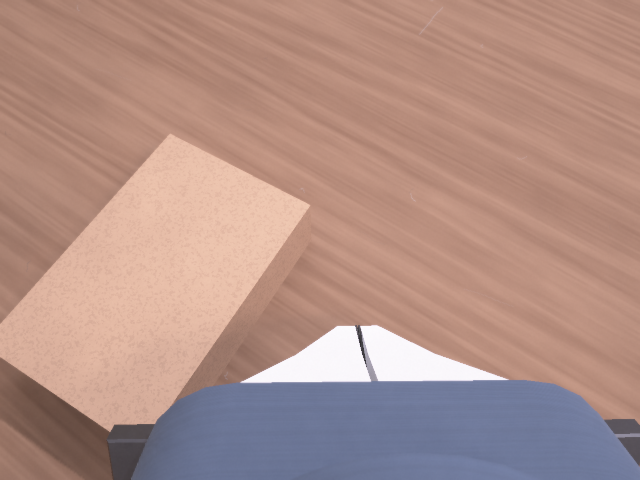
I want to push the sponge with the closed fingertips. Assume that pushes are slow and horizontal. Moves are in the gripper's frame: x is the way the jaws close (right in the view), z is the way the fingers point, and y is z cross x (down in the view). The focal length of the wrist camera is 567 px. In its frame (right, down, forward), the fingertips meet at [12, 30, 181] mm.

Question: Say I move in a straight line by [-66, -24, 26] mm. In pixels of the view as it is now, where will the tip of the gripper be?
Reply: [163, 237]

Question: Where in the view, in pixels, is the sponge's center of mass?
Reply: [166, 286]

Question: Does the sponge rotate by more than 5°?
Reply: Yes
